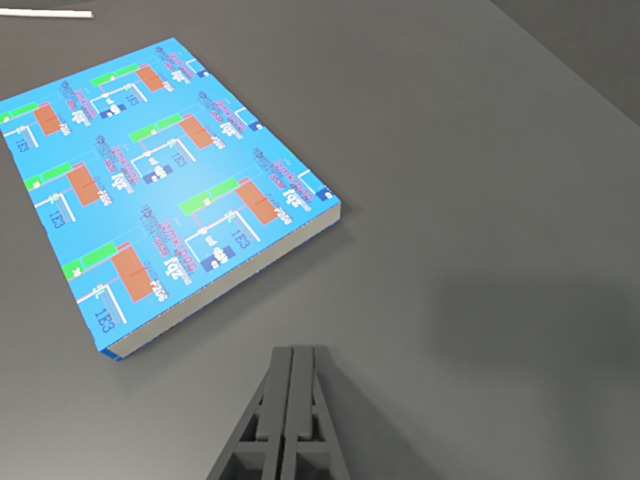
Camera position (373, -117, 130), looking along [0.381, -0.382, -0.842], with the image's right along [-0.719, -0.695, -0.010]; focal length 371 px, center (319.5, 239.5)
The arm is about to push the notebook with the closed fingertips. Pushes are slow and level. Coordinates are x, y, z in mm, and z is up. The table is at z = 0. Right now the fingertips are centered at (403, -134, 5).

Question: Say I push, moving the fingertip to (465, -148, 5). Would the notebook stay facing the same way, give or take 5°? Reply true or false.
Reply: true
